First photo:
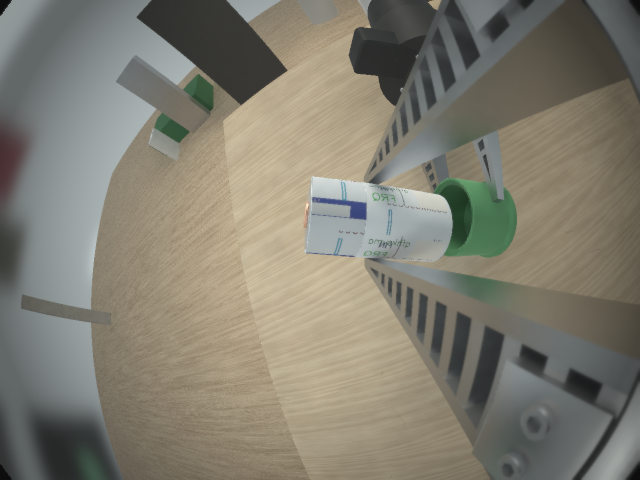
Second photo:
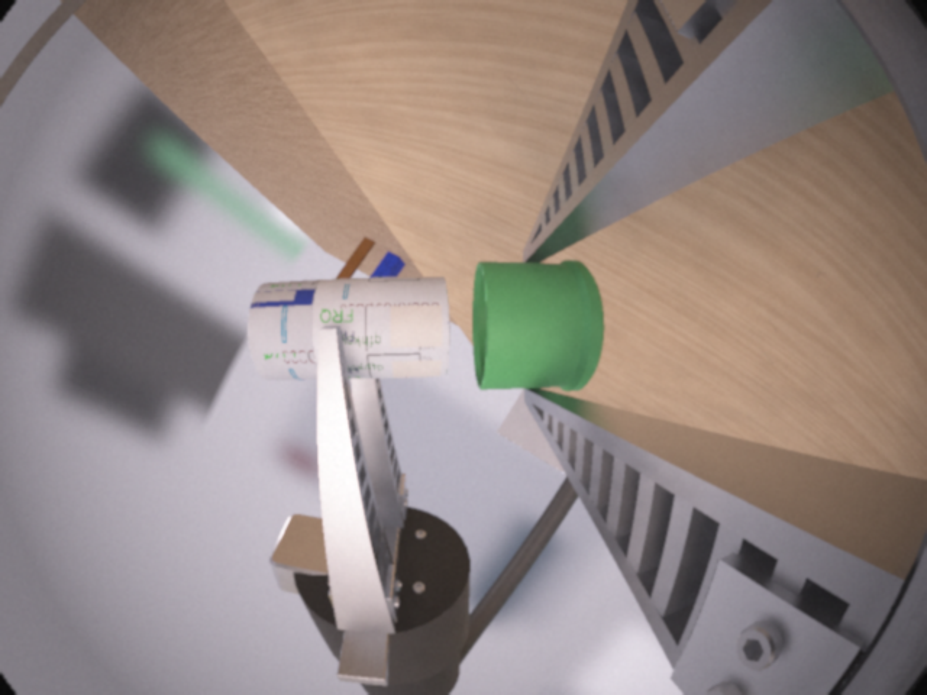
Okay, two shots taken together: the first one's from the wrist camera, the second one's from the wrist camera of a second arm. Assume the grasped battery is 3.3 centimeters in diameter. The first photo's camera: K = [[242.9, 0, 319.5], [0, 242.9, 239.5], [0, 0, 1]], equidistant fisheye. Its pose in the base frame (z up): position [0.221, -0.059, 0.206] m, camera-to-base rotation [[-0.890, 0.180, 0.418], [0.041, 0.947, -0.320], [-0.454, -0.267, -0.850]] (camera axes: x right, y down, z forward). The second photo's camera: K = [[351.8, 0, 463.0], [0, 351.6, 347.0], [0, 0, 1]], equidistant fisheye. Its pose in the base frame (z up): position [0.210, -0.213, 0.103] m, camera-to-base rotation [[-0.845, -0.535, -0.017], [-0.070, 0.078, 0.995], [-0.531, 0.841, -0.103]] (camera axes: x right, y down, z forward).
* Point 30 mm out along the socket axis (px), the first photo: [396, 215]
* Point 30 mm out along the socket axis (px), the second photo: [383, 326]
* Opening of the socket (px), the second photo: [478, 325]
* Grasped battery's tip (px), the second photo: [444, 326]
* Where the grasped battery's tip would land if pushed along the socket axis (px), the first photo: [449, 228]

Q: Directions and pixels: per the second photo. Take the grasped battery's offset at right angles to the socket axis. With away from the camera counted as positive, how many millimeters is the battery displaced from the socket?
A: 6.0 mm

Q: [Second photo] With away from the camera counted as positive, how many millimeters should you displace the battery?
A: -6.0 mm
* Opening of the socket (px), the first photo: [448, 217]
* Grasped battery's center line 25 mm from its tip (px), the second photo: [368, 328]
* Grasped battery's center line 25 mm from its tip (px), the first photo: [387, 222]
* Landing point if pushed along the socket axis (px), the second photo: [476, 326]
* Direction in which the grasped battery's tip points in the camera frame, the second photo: [0.99, -0.02, 0.15]
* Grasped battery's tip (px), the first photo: [433, 228]

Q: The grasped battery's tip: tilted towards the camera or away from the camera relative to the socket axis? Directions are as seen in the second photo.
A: Away

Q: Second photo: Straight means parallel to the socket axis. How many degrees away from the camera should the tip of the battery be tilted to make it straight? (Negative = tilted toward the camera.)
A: -5°
